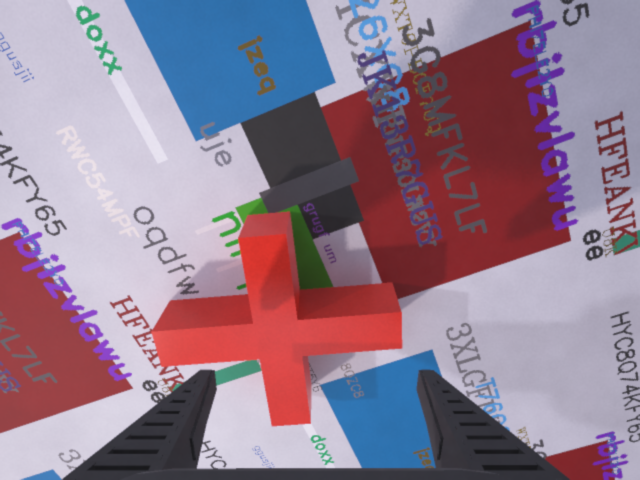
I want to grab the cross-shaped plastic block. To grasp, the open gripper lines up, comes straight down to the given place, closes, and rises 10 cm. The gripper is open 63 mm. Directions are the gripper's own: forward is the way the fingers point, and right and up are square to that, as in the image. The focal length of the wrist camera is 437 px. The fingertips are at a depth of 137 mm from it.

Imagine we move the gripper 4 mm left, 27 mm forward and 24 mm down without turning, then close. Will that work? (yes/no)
yes

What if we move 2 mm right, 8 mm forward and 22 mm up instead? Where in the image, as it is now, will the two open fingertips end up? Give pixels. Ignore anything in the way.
(220, 305) and (423, 305)

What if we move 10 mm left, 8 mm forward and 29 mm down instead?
(201, 429) and (378, 429)

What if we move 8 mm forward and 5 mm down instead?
(222, 374) and (411, 374)
